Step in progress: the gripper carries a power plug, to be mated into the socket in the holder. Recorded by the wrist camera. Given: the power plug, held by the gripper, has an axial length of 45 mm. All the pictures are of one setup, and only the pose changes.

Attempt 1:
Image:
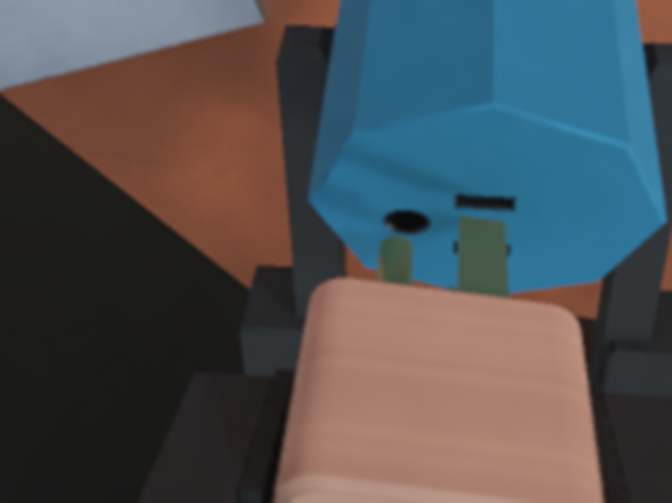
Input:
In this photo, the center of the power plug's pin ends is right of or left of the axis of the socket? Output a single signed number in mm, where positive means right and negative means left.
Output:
-1.1
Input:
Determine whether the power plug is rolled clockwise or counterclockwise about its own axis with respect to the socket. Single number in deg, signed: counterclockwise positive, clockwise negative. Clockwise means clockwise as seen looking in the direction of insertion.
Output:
-6
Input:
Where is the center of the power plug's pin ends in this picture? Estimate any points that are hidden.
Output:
(438, 251)

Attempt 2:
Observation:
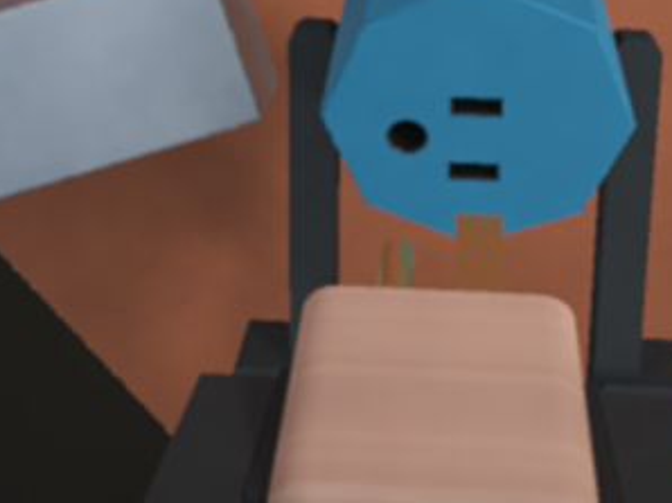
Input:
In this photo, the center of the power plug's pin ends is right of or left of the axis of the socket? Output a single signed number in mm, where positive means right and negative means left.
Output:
0.0
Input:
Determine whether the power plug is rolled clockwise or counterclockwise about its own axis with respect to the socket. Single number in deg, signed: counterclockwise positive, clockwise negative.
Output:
0
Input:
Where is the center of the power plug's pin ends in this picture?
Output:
(440, 251)

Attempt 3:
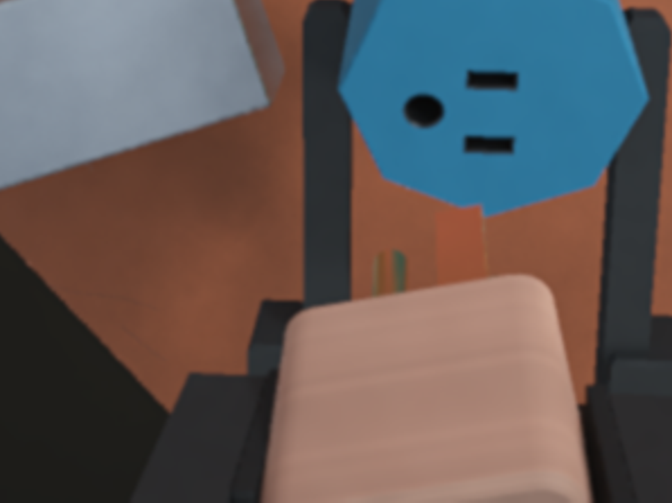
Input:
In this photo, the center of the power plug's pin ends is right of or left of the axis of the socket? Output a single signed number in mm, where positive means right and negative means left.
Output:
-3.9
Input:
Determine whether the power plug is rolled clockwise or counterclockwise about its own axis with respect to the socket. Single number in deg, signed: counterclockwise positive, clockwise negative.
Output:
13
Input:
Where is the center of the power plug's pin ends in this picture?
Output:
(432, 253)

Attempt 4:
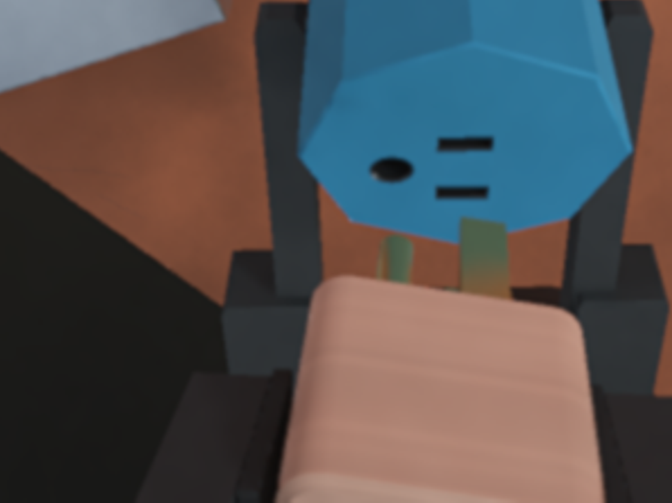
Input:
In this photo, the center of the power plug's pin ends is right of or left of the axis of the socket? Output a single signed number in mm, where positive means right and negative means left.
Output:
0.7
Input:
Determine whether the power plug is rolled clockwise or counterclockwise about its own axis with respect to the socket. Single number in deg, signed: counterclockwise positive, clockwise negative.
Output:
-8
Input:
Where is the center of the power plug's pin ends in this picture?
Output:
(438, 251)

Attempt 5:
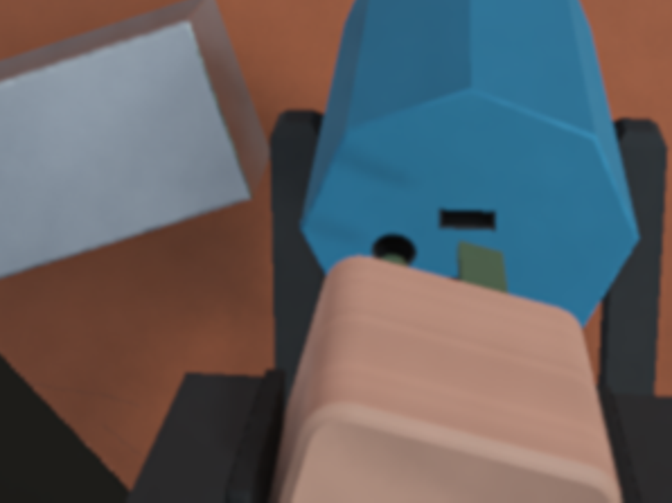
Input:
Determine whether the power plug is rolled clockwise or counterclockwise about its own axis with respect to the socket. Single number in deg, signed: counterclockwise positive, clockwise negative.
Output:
-16
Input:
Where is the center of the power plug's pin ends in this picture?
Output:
(431, 279)

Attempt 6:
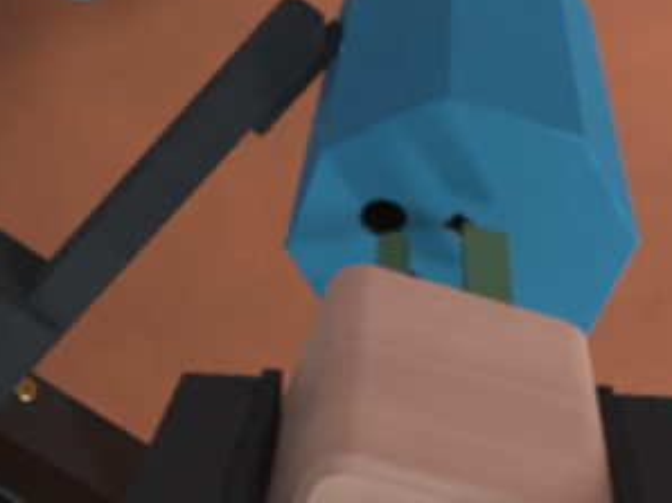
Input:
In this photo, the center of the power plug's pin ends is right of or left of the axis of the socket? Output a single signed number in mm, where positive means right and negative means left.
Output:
2.8
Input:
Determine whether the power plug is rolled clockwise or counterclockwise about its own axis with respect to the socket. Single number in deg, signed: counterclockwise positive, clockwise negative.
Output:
22
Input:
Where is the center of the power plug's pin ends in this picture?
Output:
(433, 255)

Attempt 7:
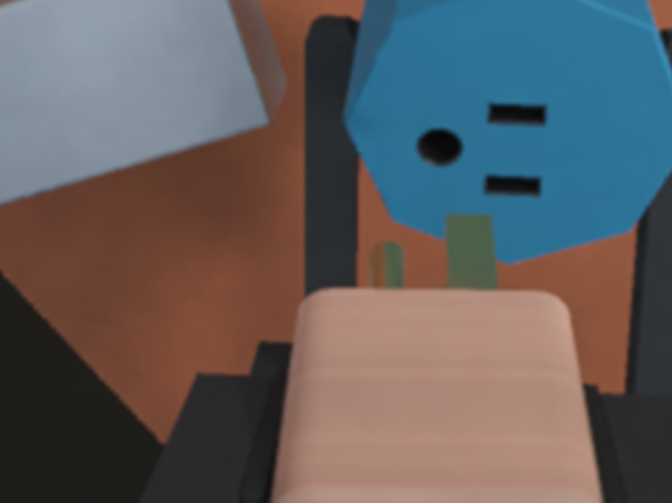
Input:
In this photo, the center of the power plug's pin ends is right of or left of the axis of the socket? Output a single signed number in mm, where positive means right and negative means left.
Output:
-6.9
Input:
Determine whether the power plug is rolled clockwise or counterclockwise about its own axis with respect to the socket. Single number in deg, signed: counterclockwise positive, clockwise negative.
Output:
0
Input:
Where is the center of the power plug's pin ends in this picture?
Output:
(429, 252)

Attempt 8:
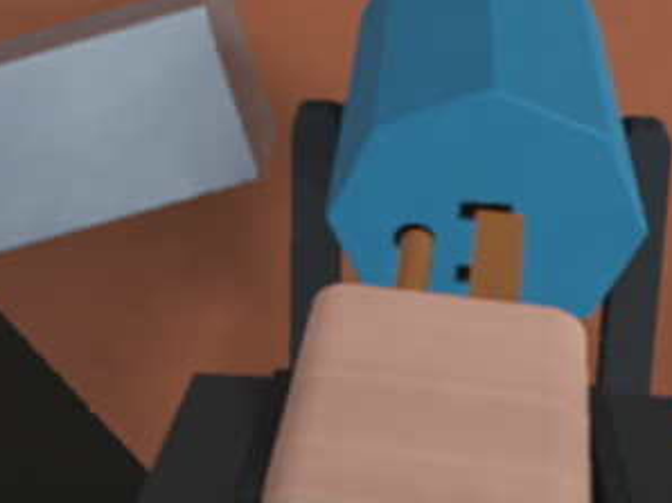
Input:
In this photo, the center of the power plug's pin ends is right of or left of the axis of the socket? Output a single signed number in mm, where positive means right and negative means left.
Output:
1.5
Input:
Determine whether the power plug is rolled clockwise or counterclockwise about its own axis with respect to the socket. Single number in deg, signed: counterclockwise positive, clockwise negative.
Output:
1
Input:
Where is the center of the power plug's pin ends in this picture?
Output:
(461, 244)
